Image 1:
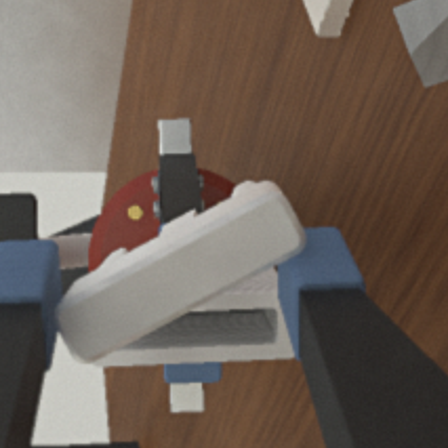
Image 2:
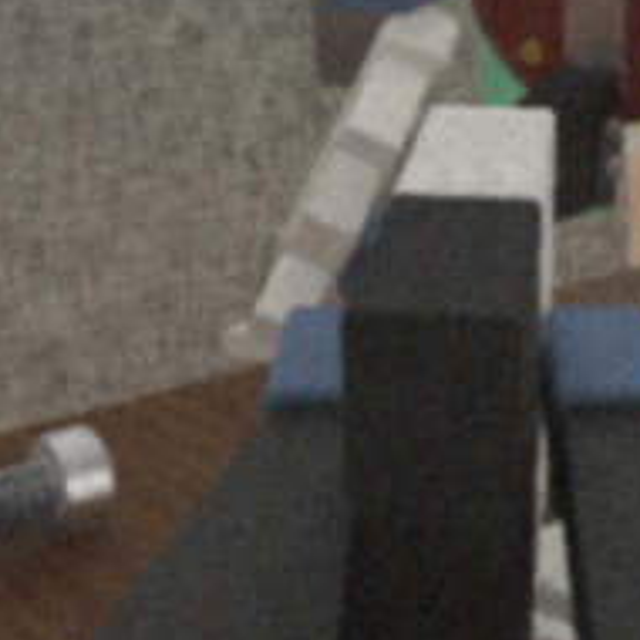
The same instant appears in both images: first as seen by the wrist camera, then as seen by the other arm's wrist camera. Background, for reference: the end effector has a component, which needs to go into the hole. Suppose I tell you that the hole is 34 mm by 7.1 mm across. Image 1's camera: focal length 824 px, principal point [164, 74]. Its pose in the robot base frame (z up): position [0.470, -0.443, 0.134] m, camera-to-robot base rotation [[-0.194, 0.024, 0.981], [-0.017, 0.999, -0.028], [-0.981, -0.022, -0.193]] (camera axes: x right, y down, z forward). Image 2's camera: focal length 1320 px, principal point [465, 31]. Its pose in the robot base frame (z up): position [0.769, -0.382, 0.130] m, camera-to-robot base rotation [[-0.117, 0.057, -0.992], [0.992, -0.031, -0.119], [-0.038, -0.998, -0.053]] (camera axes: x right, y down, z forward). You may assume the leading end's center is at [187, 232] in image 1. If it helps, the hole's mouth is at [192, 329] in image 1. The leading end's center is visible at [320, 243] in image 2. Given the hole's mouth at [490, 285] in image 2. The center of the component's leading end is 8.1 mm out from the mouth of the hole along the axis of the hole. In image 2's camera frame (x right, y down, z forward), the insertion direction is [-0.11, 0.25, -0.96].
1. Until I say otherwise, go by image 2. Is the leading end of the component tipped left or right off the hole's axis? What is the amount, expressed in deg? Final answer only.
1 degree right
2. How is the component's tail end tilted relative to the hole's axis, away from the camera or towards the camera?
towards
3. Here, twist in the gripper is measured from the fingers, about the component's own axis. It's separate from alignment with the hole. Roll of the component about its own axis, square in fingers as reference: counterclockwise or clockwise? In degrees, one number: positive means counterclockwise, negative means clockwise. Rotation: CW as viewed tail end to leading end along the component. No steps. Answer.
+26
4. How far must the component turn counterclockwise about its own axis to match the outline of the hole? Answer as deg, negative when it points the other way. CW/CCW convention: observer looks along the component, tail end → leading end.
-26
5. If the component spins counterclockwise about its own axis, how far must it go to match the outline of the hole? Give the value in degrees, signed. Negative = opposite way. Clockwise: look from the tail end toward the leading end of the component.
-26
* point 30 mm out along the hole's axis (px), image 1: [199, 381]
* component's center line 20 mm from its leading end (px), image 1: [183, 252]
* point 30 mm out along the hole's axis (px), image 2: [511, 185]
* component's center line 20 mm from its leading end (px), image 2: [352, 172]
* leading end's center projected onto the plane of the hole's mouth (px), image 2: [304, 273]
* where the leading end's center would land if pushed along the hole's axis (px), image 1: [186, 226]
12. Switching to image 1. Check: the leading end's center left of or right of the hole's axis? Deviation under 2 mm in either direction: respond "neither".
neither
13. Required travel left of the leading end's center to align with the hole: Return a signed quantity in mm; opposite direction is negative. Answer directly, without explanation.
-1.2
